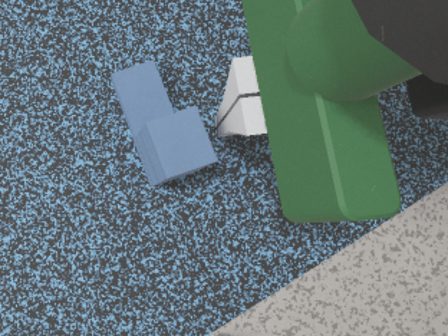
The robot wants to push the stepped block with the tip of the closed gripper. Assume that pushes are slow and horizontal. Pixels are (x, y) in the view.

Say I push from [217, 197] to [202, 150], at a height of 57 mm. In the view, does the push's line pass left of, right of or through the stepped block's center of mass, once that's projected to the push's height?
Right of it

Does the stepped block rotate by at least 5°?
Yes
